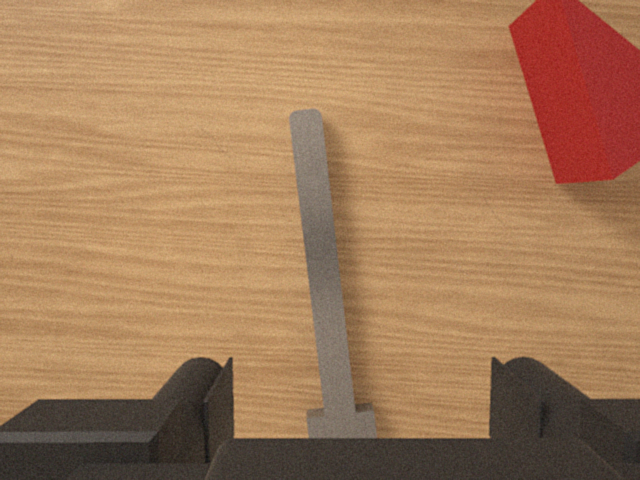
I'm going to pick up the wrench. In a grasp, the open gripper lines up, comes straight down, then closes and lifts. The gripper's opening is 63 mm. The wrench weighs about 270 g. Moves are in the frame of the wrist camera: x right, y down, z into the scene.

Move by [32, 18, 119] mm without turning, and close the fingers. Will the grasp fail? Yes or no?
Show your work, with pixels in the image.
Open fingertips: [339, 348] and [459, 348]
Their height above the table: 7 mm
Way in: a finger hits the wrench at [338, 356].
Answer: Yes
